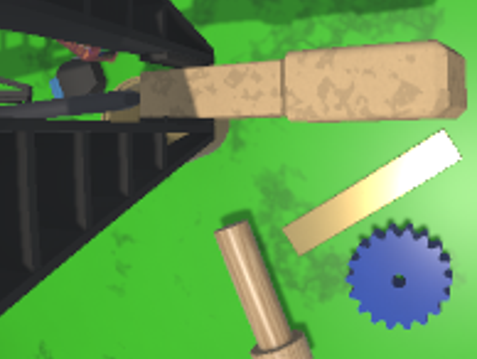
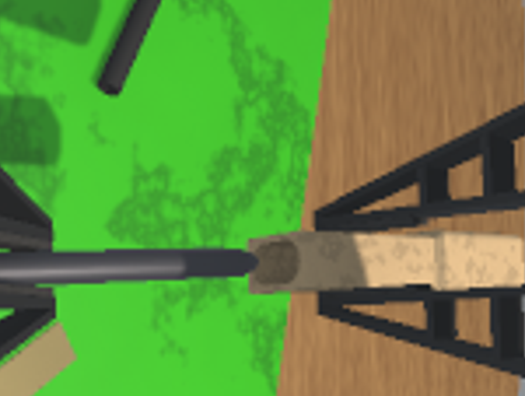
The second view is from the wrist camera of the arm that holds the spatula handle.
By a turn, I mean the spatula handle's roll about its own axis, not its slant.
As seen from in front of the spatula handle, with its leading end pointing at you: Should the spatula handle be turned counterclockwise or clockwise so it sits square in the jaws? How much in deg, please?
Clockwise, 7.7°
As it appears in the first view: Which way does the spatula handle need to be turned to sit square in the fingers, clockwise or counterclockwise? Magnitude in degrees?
Clockwise, 7.7°
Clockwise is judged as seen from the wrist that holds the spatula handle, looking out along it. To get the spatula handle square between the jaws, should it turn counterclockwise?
Yes
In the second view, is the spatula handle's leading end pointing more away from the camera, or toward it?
Away
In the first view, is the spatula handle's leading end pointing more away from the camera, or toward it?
Toward
